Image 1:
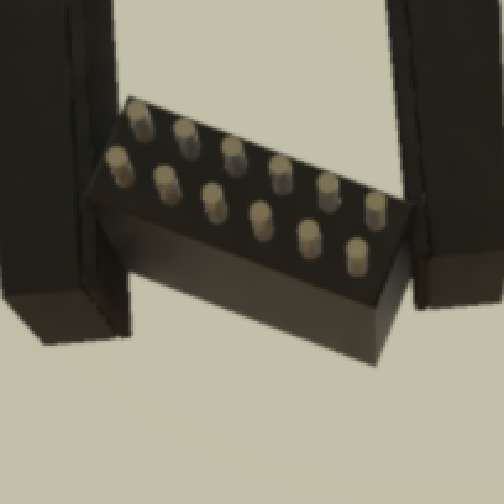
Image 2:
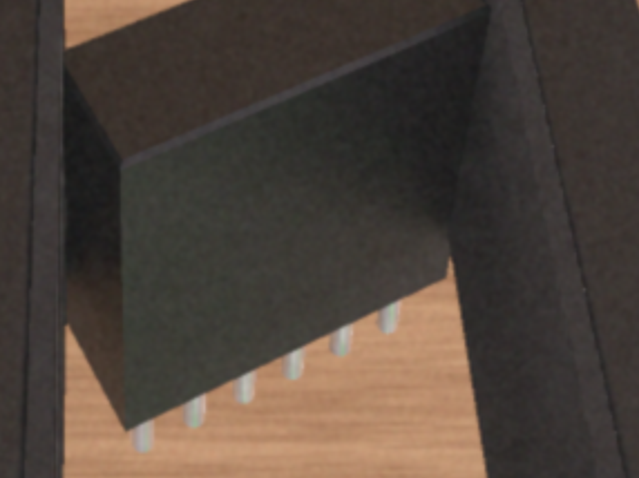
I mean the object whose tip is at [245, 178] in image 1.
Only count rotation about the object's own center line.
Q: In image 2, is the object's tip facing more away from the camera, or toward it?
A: away
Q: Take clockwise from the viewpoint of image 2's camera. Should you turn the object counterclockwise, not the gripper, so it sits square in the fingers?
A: no
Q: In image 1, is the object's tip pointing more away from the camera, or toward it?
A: toward
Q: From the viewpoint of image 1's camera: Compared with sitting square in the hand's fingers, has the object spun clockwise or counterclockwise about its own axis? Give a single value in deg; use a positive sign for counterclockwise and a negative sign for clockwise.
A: -26
